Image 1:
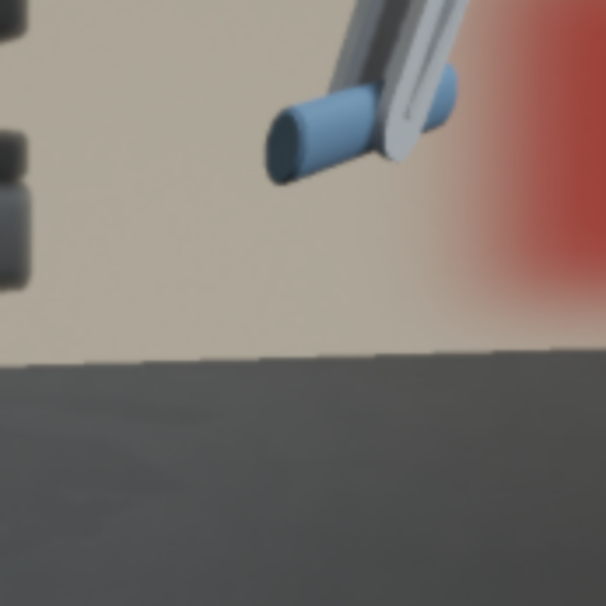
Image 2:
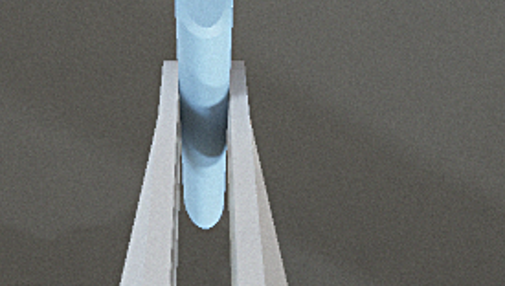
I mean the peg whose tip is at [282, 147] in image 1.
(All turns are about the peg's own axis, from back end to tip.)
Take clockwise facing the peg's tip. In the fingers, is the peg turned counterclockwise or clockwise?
Clockwise

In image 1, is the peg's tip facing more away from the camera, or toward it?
Toward
